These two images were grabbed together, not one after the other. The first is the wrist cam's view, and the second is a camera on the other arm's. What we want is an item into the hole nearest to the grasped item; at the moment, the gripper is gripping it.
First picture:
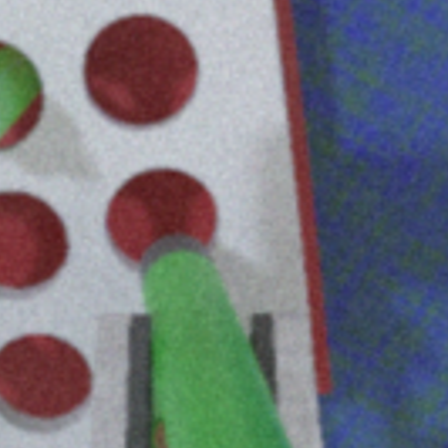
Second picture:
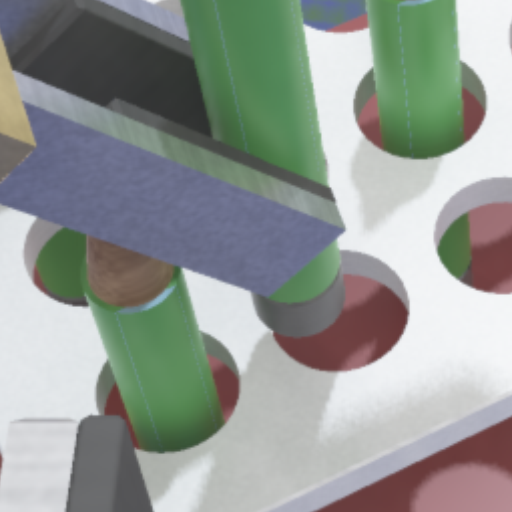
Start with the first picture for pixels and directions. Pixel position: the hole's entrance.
(162, 223)

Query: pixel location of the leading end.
(176, 269)

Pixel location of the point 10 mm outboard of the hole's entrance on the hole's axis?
(163, 242)

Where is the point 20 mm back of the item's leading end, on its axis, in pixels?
(191, 319)

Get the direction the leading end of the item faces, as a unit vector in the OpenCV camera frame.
[-0.09, -0.32, 0.94]

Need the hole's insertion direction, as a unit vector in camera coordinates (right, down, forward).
[-0.04, -0.31, 0.95]

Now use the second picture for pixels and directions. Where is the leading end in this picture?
(300, 300)

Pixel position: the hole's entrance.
(338, 310)

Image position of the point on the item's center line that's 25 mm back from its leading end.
(277, 185)

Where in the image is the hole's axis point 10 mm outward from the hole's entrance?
(331, 264)

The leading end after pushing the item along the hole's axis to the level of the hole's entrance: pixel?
(306, 334)

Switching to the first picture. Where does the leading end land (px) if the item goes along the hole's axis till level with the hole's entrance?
(175, 254)

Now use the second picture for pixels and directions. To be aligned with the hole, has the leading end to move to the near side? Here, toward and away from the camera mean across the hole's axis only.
No

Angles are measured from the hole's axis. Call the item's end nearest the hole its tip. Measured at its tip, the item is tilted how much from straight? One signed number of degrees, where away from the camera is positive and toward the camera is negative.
+3°

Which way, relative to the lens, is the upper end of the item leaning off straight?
Toward the lens
